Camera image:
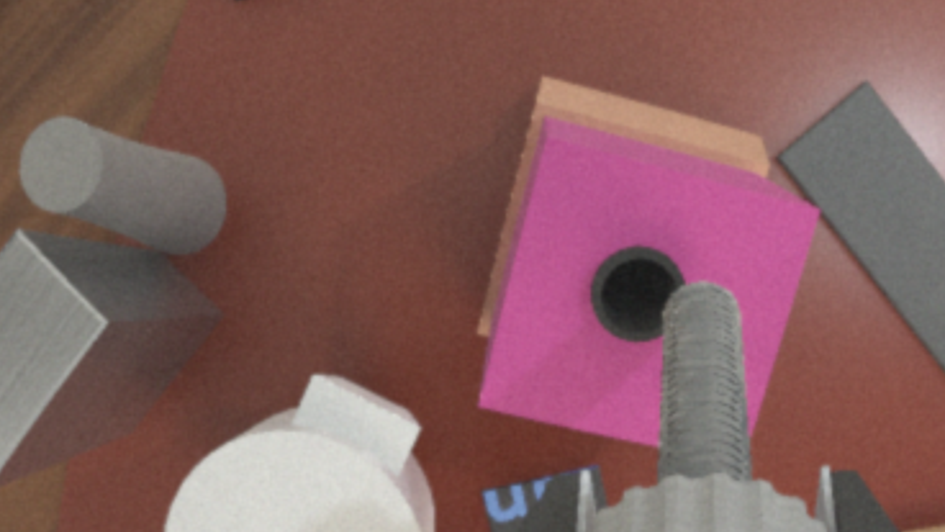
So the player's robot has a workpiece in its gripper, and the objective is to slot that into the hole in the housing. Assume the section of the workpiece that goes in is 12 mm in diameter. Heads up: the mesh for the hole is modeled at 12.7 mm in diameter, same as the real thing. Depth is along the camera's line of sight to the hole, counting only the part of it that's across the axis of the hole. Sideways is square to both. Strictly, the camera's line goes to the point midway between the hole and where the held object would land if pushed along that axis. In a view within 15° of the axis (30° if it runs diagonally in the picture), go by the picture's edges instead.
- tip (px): [702, 312]
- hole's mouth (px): [639, 296]
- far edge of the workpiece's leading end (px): [718, 339]
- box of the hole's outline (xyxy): [601, 258, 677, 333]
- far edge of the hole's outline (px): [656, 328]
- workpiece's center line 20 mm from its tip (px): [703, 391]
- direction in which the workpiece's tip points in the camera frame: [-0.01, -0.48, 0.88]
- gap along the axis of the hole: 10.1 mm
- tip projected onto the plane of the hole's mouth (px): [692, 296]

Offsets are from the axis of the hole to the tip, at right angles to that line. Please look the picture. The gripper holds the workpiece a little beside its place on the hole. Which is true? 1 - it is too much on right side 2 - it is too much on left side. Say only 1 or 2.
1

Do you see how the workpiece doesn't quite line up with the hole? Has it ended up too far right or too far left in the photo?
It's ended up too far right.

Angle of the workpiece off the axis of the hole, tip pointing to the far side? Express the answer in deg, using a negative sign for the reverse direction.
-13

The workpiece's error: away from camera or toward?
Away from the camera.

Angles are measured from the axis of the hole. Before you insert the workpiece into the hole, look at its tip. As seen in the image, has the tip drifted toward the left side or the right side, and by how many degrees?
The right side, 16 degrees

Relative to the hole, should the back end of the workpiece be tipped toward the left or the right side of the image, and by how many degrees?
Toward the right side, 16 degrees
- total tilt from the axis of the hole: 20°
